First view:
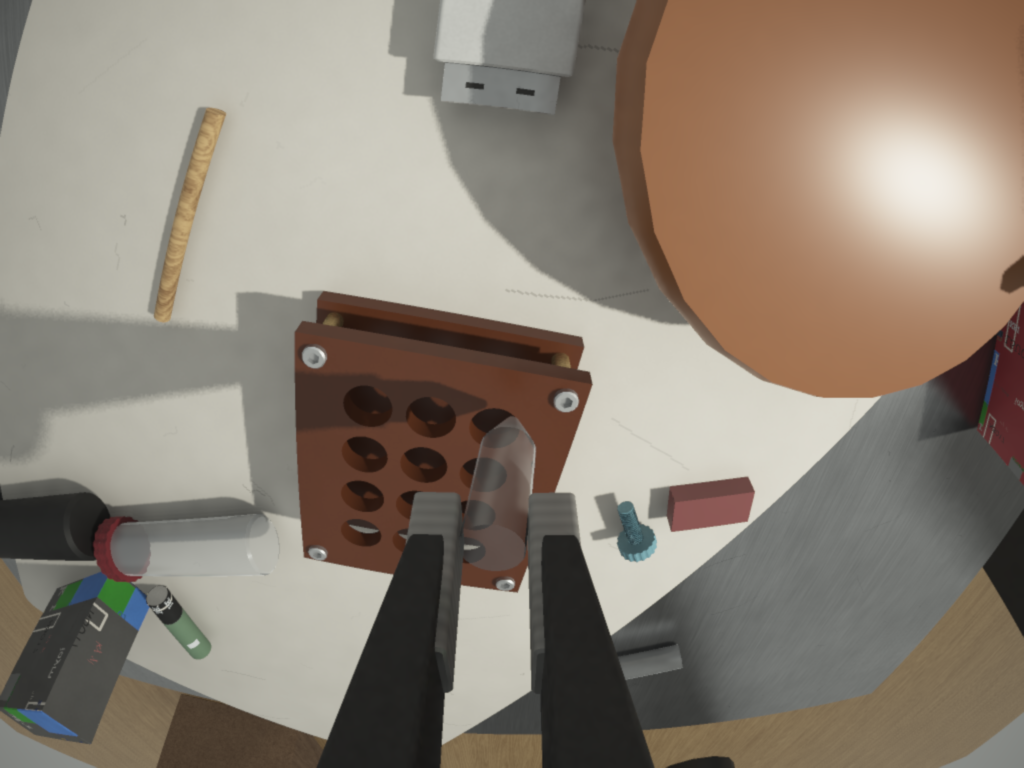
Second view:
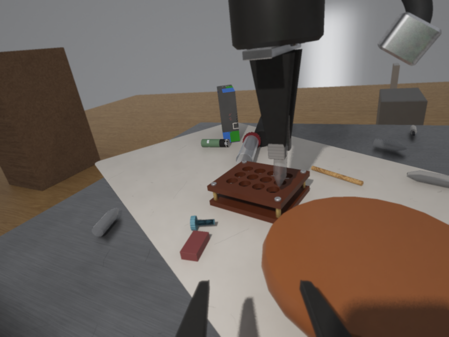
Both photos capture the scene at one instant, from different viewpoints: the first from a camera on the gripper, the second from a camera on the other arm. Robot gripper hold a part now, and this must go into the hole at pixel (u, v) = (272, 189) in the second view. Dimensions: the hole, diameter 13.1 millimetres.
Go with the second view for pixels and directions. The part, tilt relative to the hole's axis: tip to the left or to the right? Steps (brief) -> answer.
Tip at (279, 186)
20 mm back along its center line: (280, 166)
If it were straight, that would be at (278, 167)
The difference has a component of 1.6 px to the right
At about 1.08 px/mm, that's 1.6 / 1.08 = 1.5 mm
Its tail end leans asin(1.5 / 20) = 4° that way, so its tip points to the left
Answer: left
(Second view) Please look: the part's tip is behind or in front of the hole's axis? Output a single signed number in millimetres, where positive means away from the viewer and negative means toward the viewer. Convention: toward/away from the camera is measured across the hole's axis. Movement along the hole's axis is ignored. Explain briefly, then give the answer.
The second view: tip at (279, 186), hole at (272, 189)
The first view: tip at (512, 421), hole at (494, 428)
Let g be the gap along the axis, d the offset away from the second view's camera, and s the offset to the right in the second view
s ≈ 6.4 mm
In the second view it looks 3.3 mm out along the axis: 0.87 g + 0.49 d - 0.01 s = 3.3
In the first view it looks 4.3 mm across the axis (right is positive): -0.95 d - 0.31 s = 4.3
Solving: g = 7.6 mm, d = -6.6 mm
Answer: -6.6
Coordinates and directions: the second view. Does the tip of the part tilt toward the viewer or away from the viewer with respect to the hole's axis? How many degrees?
4 degrees toward
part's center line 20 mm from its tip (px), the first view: (503, 474)
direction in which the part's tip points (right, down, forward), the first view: [0.09, -0.50, 0.86]
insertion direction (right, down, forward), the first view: [0.00, -0.55, 0.84]
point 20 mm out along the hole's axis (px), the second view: (271, 171)
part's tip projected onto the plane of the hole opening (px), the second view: (279, 192)
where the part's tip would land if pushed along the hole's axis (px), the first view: (512, 403)
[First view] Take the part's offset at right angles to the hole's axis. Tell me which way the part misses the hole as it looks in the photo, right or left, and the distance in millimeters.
Right, 4.5 millimeters
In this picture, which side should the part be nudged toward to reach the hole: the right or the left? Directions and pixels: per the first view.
It should be nudged toward the left.
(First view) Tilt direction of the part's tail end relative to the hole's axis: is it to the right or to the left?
left
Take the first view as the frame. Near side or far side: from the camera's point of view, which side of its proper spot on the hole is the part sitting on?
Near side
